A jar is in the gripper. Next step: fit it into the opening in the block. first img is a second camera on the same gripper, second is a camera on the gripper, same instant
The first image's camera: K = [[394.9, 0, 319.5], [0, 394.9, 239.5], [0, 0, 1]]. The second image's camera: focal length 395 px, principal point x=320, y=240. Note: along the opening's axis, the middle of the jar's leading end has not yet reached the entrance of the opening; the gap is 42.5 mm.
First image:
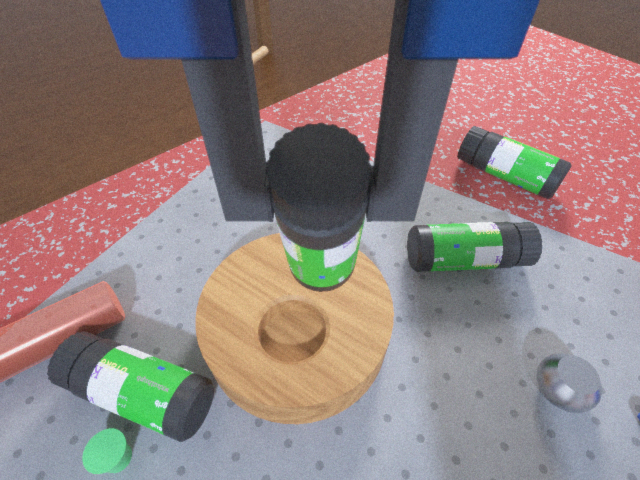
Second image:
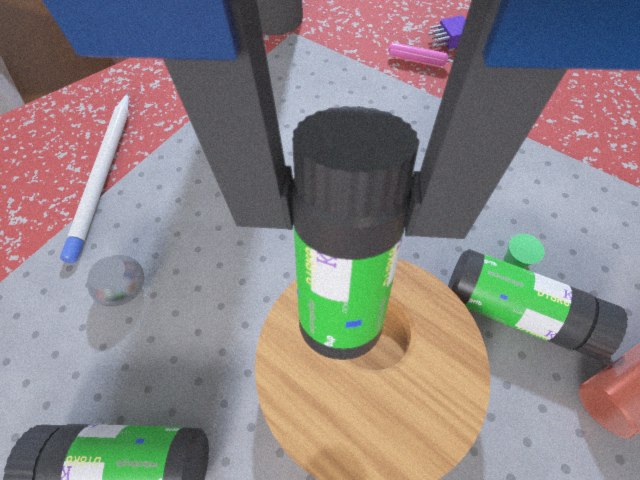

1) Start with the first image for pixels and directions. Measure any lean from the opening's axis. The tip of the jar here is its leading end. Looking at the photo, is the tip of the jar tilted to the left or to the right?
To the right.

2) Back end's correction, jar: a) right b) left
a

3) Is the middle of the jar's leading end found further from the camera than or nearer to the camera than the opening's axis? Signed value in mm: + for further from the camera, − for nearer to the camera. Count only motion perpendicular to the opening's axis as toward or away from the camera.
9.6

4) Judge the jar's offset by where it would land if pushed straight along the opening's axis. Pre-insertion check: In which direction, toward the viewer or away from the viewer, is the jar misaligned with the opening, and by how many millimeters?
Away from the viewer, 9.6 mm

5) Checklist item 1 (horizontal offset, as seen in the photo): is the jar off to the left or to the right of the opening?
Right

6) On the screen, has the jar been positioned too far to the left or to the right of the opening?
It has been positioned too far to the right.

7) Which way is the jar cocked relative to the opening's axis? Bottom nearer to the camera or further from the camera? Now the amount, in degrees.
Further, 16.8°
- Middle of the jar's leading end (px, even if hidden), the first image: x=322, y=260
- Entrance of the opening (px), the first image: x=291, y=327
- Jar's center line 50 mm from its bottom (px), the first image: x=320, y=208
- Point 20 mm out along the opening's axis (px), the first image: x=289, y=307
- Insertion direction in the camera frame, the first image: [0.00, 0.64, 0.77]
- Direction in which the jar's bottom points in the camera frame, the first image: [0.02, 0.38, 0.92]
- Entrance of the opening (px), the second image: x=373, y=330
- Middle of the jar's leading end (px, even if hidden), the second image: x=340, y=324
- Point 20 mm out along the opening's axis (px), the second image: x=377, y=317
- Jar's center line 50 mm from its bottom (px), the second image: x=348, y=220
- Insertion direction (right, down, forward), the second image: [0.04, 0.47, 0.88]
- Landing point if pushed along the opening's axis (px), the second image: x=339, y=351
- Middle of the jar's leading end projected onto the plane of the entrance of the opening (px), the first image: x=321, y=309

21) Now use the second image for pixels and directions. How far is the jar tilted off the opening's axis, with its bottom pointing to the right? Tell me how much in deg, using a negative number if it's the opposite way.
-2.4

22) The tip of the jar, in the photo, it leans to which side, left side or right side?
left
